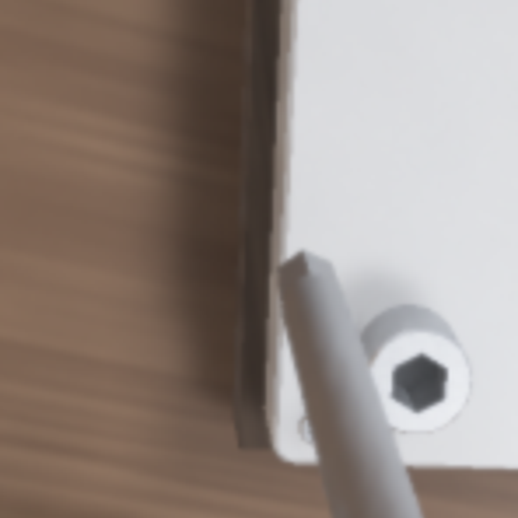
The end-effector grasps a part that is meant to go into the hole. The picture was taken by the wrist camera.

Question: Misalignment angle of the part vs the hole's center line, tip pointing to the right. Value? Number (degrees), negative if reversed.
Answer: 1
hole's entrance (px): (419, 383)
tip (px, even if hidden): (305, 279)
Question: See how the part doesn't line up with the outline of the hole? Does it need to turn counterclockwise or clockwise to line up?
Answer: clockwise
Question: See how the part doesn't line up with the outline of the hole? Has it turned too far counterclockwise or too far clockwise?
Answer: counterclockwise
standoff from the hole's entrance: 9.1 mm
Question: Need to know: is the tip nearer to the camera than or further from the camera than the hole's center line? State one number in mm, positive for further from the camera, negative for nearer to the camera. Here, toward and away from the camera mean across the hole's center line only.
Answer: -20.3
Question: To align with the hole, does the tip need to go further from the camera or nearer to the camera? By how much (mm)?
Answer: 20.3 mm further
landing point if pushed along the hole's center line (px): (297, 256)
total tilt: 1°
